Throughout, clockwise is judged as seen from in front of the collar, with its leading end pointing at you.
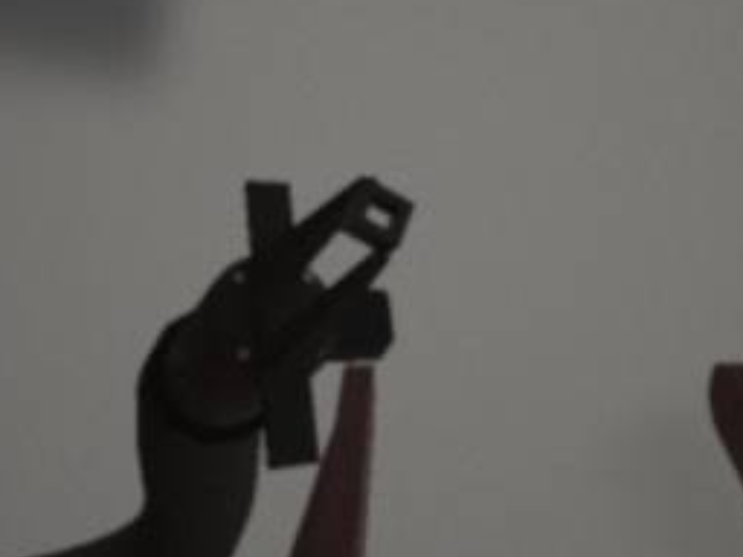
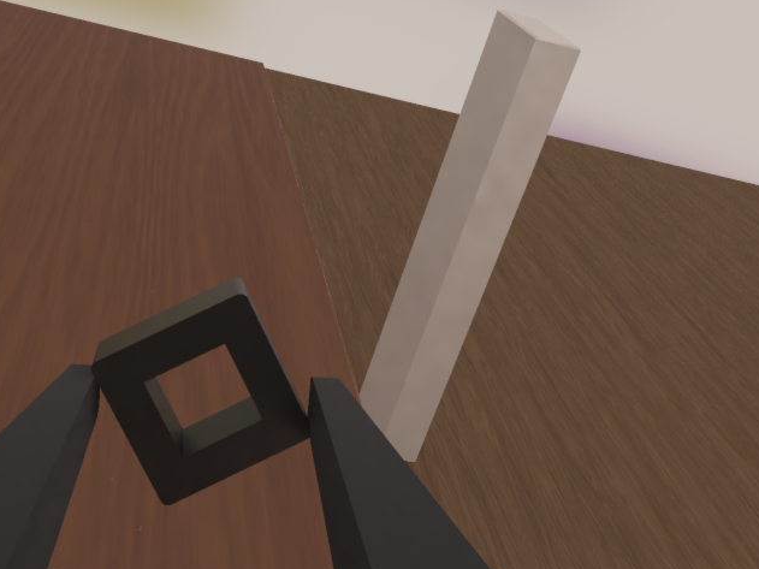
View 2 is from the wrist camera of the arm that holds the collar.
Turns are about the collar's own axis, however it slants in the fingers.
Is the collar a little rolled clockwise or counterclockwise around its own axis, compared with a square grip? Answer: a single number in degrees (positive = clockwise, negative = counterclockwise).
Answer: 29
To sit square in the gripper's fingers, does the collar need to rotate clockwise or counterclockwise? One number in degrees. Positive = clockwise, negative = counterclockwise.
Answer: -29
